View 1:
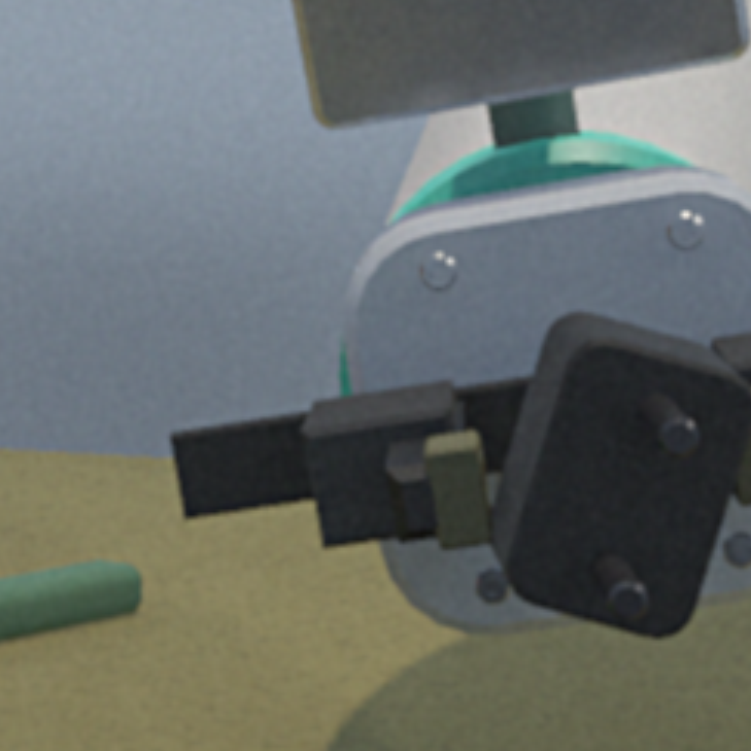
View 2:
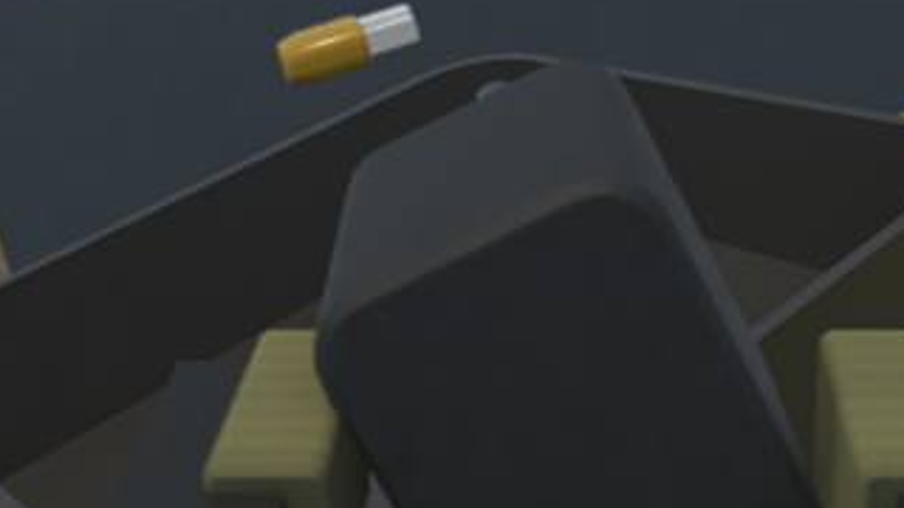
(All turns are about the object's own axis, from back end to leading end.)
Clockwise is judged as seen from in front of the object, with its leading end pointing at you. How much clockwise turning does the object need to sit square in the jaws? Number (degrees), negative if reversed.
-26
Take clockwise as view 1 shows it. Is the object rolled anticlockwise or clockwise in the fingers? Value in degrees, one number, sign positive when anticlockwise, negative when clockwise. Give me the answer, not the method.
-26
